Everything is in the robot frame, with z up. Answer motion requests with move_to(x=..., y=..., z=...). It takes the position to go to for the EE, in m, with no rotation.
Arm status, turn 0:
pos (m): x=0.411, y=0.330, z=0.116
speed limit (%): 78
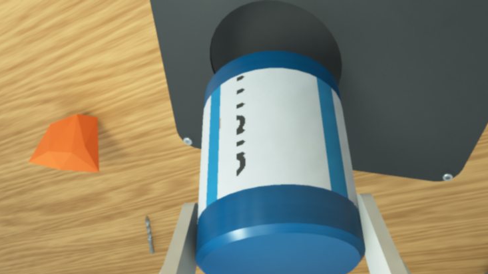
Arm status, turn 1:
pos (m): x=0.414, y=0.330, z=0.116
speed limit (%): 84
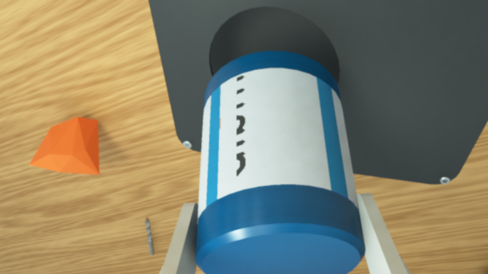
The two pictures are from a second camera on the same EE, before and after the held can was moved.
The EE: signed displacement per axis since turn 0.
x=0.003, y=0.000, z=0.000

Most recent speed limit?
84%

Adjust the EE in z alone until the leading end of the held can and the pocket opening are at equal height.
move_to(x=0.414, y=0.330, z=0.099)

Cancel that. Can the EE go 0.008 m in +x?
move_to(x=0.422, y=0.330, z=0.116)
